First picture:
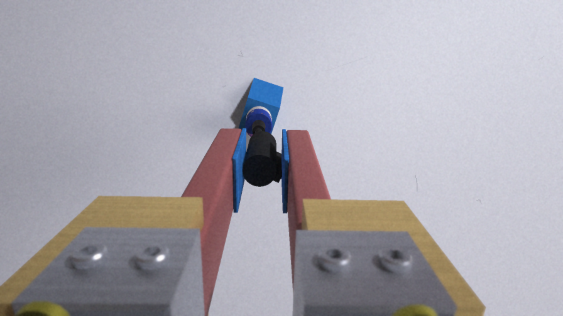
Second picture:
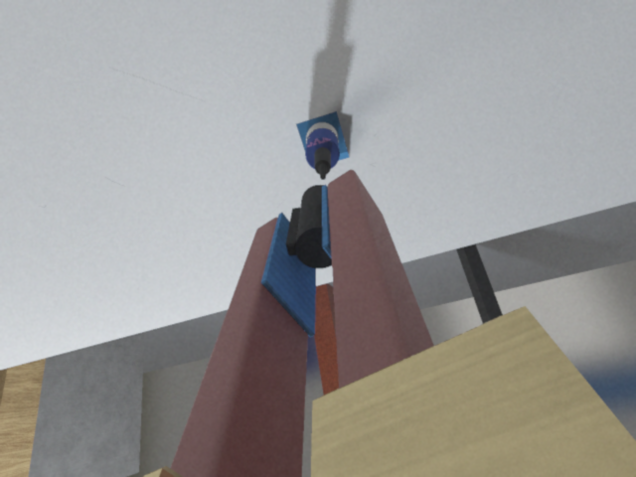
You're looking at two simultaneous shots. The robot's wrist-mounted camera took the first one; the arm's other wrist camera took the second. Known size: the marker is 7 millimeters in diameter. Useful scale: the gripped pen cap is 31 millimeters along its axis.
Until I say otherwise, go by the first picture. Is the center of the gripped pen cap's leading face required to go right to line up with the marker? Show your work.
Leading end at (262, 144), marker at (258, 135)
Gap along the axis ≈ 17.8 mm
Pushed straight on, it lands at (262, 135)
Its miss has a component of 3.7 px right
Scale that way ≈ 2.14 px/mm
Offset = 3.7 / 2.14 = 1.7 mm
Final answer: No
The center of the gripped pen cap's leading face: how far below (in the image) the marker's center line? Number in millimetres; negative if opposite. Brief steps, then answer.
Leading end at (262, 144), marker at (258, 135)
Gap along the axis ≈ 17.8 mm
Pushed straight on, it lands at (262, 135)
Its miss has a component of 0.1 px toward the top of the picture
Scale that way ≈ 2.09 px/mm
Offset = 0.1 / 2.09 = 0.0 mm
Final answer: 0.0
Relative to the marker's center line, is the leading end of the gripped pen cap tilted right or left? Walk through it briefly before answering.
Leading end at (262, 144)
30 mm back along its center line: (259, 170)
If it were straight, that would be at (263, 164)
The difference has a component of 3.7 px left
At about 2.94 px/mm, that's 3.7 / 2.94 = 1.3 mm
Its back end leans asin(1.3 / 30) = 2° that way, so its leading end points right
Final answer: Right
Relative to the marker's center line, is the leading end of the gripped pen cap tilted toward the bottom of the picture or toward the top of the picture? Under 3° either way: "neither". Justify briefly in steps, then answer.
Leading end at (262, 144)
30 mm back along its center line: (259, 170)
If it were straight, that would be at (263, 164)
The difference has a component of 5.3 px toward the bottom of the picture
At about 2.81 px/mm, that's 5.3 / 2.81 = 1.9 mm
Its back end leans asin(1.9 / 30) = 4° that way, so its leading end points toward the top of the picture
Final answer: Up
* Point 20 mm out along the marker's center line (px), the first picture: (258, 145)
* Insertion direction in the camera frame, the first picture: [-0.06, -0.27, 0.96]
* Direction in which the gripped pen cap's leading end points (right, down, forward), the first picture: [-0.02, -0.33, 0.94]
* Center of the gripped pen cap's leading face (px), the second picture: (319, 201)
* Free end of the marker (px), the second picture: (323, 177)
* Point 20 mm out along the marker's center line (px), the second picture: (323, 201)
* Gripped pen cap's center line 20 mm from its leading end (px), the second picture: (319, 229)
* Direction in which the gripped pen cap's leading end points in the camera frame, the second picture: [0.01, -0.47, 0.88]
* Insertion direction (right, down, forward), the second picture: [0.00, -0.53, 0.85]
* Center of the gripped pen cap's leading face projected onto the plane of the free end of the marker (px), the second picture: (319, 180)
